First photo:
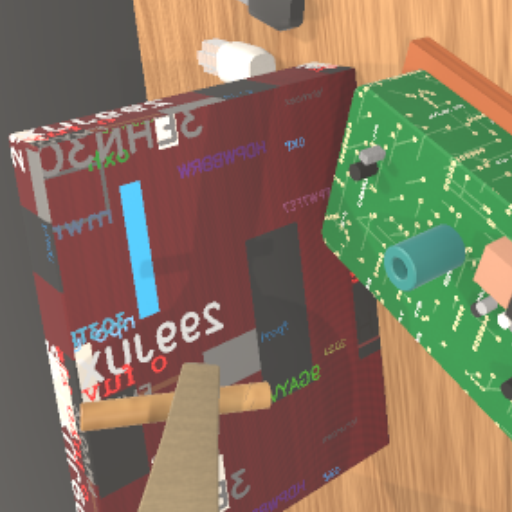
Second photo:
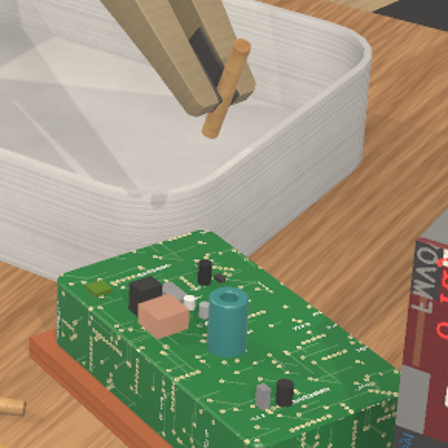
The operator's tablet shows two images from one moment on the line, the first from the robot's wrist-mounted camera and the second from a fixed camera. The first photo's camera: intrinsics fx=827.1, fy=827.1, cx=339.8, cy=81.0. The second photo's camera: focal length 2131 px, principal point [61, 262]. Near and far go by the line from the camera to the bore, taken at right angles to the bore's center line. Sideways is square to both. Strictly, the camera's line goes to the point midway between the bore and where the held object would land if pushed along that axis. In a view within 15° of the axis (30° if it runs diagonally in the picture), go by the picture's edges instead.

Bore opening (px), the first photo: [398, 269]
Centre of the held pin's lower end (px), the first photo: [268, 394]
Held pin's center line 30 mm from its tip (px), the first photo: [97, 415]
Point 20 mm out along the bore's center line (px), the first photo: [329, 301]
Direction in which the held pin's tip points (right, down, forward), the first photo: [0.94, 0.01, 0.34]
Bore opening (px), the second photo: [229, 296]
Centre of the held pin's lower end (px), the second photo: [209, 132]
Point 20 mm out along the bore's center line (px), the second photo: [233, 232]
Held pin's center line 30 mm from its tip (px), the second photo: [239, 52]
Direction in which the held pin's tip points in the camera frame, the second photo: [-0.20, 0.62, 0.76]
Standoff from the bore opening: 43.8 mm
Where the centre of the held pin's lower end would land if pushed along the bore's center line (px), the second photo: [202, 275]
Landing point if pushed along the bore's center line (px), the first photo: [436, 306]
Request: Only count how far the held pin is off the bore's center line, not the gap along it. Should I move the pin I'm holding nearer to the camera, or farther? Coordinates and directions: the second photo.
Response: I should move it nearer.
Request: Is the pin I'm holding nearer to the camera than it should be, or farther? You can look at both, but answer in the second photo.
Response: It's farther than it should be.
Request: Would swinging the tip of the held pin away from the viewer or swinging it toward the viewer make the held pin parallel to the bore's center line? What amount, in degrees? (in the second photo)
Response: Toward, 18.1°
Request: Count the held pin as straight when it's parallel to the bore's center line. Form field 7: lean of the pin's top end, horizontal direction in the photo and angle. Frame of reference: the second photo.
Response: Right, 12.5°
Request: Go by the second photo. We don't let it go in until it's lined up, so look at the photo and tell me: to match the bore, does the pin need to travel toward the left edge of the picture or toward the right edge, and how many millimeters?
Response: Toward the right edge, 7.5 mm
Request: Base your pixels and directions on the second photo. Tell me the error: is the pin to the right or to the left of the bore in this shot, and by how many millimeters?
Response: To the left, 7.5 millimeters
